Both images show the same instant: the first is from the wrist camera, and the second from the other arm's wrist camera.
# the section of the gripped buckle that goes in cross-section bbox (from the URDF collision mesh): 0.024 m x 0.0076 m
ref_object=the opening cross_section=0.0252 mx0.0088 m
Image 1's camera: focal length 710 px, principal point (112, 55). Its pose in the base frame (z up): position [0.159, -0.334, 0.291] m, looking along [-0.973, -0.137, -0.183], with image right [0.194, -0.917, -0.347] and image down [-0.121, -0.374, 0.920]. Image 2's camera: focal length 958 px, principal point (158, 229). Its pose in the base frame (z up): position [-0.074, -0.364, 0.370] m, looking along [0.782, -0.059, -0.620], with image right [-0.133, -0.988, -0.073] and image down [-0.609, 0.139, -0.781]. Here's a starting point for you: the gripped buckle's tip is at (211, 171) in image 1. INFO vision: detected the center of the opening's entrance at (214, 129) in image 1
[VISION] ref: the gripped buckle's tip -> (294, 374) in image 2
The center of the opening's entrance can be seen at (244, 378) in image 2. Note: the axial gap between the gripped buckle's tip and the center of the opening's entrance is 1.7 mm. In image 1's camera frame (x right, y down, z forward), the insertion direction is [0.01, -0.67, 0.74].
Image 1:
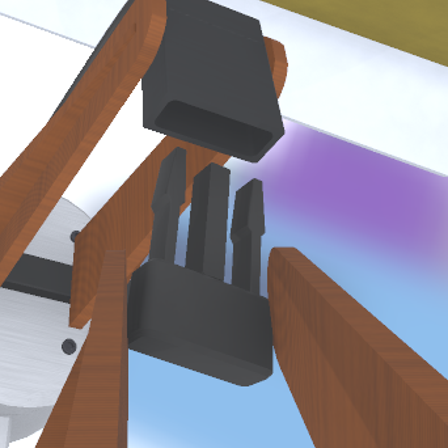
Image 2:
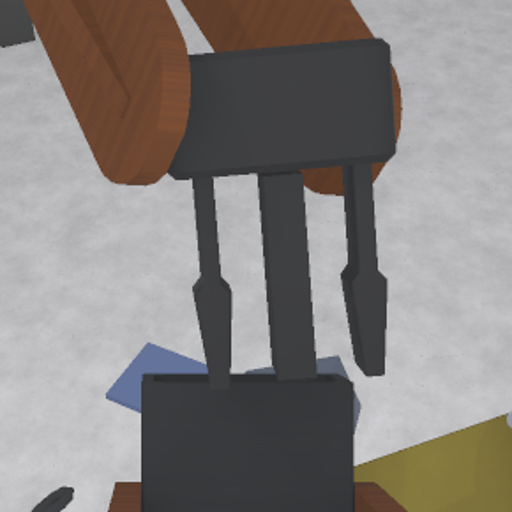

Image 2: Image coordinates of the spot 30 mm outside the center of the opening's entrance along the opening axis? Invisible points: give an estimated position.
(243, 163)

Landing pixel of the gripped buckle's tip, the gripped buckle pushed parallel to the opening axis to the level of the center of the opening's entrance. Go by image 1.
(211, 165)

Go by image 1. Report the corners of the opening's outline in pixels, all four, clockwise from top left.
(171, 98), (276, 133), (253, 158), (151, 124)

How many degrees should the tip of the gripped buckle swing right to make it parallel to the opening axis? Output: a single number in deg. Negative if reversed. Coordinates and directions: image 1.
-10

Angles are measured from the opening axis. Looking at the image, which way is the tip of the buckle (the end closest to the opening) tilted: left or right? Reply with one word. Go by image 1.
right

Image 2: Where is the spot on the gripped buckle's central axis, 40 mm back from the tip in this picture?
(270, 58)

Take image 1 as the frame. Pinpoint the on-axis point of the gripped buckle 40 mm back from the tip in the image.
(197, 356)

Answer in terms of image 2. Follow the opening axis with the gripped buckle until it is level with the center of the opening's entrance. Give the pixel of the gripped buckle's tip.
(294, 387)

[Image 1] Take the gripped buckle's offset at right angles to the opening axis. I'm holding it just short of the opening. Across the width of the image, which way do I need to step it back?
To the right.

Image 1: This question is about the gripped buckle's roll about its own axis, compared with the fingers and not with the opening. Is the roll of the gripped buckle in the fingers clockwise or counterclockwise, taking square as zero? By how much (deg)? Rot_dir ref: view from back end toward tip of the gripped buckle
Clockwise, 27 degrees

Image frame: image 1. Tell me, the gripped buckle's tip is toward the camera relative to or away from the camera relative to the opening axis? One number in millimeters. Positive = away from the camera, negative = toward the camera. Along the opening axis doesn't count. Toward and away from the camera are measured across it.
11.9

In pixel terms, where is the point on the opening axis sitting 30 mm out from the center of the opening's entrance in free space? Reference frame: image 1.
(230, 254)

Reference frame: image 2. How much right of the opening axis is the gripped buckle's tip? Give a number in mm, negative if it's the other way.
6.6

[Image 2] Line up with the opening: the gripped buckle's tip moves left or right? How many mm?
Left, 6.6 mm

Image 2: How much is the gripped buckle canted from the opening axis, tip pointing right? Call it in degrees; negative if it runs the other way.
4

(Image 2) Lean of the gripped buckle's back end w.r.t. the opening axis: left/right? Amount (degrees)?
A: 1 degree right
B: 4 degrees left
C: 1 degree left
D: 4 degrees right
B
